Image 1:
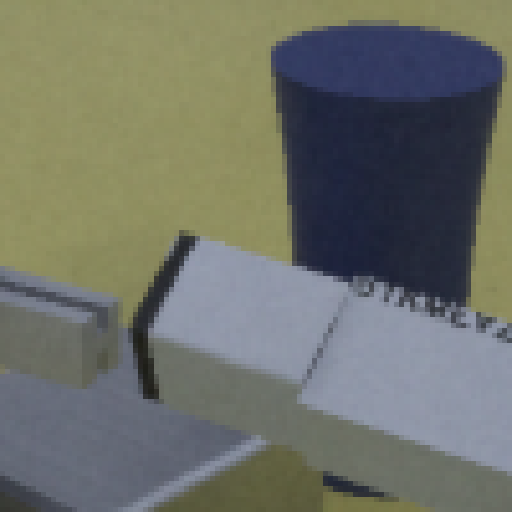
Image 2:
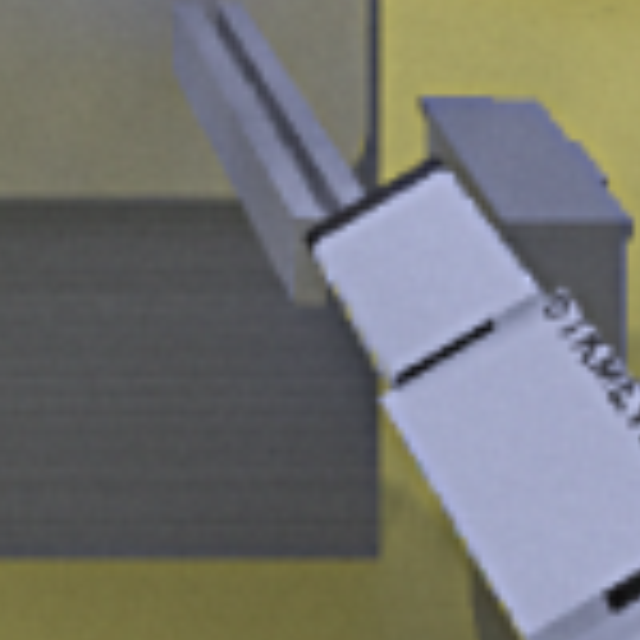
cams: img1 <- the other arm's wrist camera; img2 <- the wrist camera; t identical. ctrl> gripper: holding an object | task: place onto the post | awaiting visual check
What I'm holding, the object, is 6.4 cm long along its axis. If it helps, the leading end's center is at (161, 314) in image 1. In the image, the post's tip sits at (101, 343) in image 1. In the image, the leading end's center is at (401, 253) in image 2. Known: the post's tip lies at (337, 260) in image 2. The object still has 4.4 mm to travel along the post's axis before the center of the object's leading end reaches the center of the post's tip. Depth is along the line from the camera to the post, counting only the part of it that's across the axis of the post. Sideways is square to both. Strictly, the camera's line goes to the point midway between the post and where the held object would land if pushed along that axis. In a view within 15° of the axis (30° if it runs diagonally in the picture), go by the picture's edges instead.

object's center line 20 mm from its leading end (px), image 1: (355, 377)
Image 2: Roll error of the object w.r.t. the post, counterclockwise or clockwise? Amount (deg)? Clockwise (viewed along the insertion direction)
30° counterclockwise
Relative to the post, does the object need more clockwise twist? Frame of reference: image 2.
Yes.
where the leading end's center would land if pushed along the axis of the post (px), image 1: (121, 303)
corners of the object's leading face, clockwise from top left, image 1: (180, 226), (193, 302), (141, 401), (126, 326)
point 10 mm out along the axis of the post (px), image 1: (192, 368)
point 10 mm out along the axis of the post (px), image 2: (374, 324)
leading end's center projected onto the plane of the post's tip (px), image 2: (384, 227)
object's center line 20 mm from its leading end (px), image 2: (519, 424)
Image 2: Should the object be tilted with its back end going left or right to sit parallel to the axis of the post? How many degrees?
1° left
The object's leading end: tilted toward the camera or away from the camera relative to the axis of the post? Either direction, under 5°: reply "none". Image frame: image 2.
toward
